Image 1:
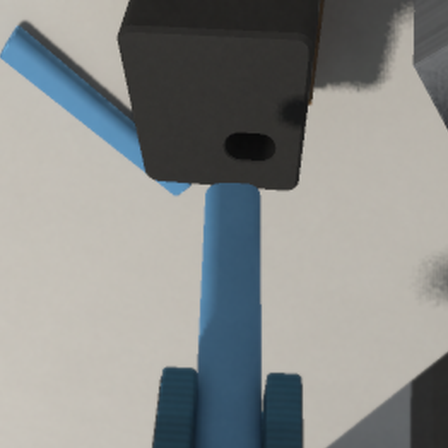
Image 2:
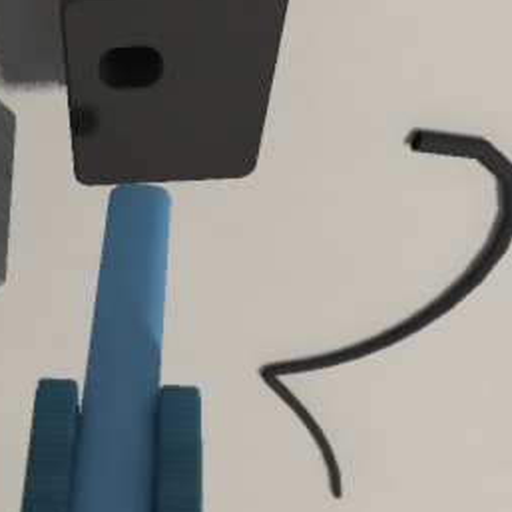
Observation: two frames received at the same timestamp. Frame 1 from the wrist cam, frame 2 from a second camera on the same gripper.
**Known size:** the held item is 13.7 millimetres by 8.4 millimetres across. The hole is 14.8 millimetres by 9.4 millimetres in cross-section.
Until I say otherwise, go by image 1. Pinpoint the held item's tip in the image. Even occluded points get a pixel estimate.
(232, 194)

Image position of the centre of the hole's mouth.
(250, 148)

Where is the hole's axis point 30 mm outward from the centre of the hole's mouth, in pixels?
(235, 229)

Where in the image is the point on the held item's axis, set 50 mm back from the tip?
(229, 373)

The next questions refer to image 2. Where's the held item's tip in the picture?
(140, 198)

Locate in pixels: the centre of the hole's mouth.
(130, 69)

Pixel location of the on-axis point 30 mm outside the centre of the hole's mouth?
(137, 153)

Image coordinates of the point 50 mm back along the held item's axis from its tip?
(121, 385)

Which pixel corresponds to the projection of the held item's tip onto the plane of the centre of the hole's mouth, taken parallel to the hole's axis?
(133, 116)

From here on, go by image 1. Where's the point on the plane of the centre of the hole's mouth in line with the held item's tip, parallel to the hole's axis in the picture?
(248, 111)

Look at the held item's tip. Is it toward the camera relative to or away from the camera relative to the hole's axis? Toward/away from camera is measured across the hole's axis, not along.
Toward

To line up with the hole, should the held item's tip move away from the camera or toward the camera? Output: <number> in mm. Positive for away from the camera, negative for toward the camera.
+11.6

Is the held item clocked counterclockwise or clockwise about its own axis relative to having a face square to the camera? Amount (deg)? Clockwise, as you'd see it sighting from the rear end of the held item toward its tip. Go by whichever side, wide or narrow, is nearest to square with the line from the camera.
Clockwise, 1 degree

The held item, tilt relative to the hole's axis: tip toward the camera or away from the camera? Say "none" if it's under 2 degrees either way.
none

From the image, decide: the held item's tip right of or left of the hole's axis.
Left

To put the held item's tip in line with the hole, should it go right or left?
Right

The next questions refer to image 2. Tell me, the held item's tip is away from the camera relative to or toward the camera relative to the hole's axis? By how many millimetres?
Away, 11.8 mm

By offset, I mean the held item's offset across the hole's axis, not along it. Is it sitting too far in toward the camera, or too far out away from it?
Too far out away from it
